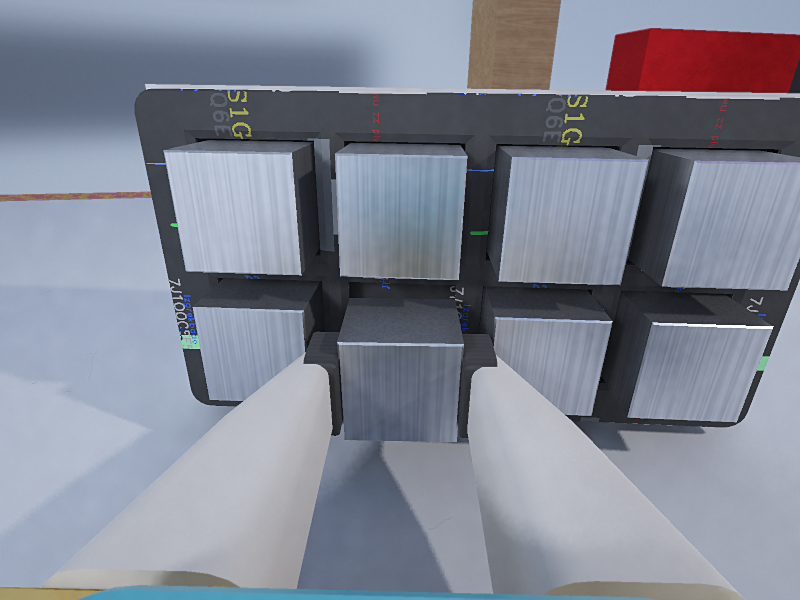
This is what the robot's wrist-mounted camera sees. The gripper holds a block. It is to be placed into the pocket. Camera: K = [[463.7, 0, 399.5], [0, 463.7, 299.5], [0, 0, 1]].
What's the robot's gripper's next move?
It's lined up and straight, so slide it straight in.
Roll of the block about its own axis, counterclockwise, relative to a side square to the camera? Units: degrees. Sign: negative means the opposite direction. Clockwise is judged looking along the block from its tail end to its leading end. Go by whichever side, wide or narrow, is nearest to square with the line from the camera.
+1
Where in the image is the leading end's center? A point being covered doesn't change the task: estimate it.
[402, 343]
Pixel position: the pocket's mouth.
[401, 332]
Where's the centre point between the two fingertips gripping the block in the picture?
[401, 366]
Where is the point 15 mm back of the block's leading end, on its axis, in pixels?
[400, 374]
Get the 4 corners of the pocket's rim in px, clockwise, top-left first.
[347, 283], [456, 286], [450, 378], [351, 374]
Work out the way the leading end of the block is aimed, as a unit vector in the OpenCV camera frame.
[0.02, -0.43, 0.90]
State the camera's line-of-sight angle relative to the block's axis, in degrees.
31
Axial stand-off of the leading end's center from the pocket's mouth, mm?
4.8 mm
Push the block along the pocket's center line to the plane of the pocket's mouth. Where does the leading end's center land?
[402, 335]
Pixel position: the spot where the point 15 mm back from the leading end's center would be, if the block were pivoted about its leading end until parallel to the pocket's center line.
[399, 373]
